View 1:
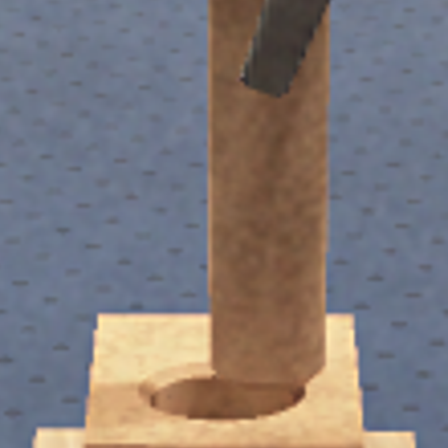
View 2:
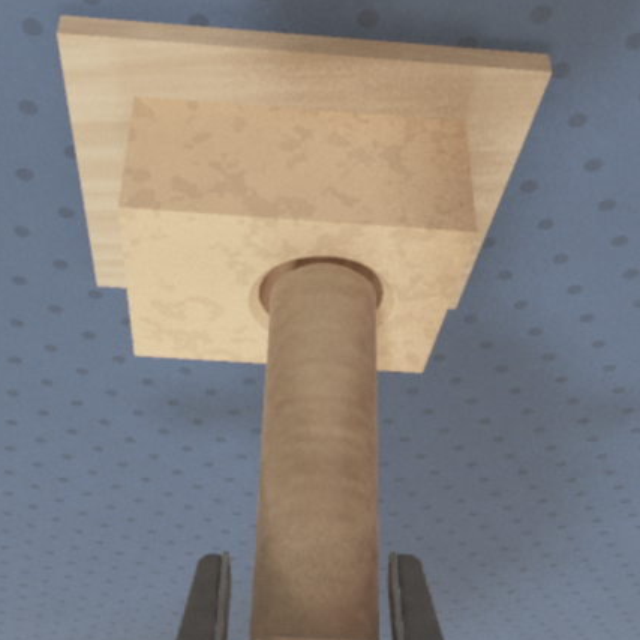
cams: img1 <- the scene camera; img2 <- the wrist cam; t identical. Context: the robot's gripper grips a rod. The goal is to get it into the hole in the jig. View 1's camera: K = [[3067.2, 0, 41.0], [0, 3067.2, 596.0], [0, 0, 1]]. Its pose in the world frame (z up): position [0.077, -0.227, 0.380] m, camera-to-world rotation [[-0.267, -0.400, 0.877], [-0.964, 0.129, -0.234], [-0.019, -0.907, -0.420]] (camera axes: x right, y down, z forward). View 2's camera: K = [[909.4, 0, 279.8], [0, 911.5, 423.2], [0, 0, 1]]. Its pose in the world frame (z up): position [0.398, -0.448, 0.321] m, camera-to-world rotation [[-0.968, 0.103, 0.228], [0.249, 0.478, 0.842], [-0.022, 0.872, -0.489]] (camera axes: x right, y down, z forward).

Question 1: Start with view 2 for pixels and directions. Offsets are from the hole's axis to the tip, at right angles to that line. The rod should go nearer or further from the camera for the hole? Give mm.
Further, 5.7 mm.

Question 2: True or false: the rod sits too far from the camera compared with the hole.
False

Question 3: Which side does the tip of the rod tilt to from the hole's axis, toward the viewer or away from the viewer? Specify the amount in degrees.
0°
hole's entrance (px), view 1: (221, 390)
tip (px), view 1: (266, 376)
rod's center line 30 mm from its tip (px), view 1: (268, 144)
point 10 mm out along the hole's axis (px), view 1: (222, 315)
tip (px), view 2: (323, 288)
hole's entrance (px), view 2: (320, 303)
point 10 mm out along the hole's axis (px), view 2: (320, 361)
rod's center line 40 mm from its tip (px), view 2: (316, 561)
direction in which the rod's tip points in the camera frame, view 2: [0.04, -0.87, 0.48]
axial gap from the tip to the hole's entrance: 1.7 mm
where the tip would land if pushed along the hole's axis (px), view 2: (323, 279)
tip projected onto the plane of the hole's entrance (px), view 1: (266, 389)
